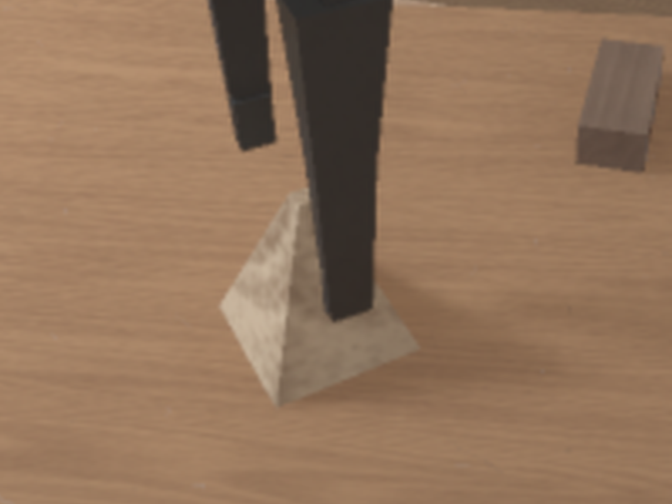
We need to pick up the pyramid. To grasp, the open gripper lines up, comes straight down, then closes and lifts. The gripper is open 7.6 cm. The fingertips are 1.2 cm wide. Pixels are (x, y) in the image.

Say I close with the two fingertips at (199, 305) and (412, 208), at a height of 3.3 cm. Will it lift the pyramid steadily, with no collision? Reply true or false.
true
